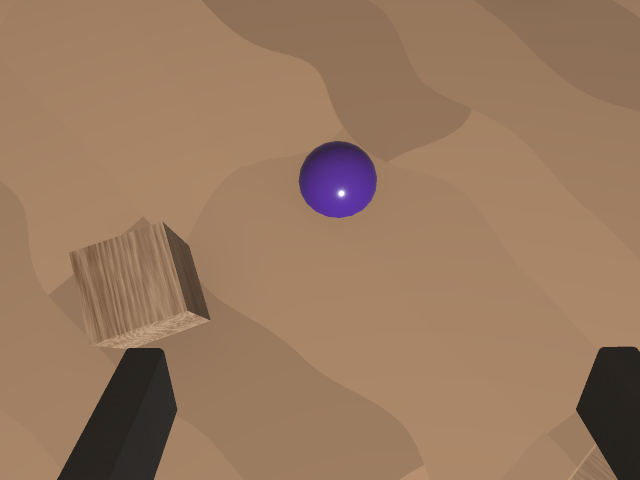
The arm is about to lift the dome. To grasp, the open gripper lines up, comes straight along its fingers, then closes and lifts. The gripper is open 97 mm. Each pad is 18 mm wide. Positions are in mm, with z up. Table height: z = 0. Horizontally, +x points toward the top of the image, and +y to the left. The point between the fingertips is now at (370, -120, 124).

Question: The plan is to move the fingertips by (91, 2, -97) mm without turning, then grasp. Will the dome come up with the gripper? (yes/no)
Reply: no
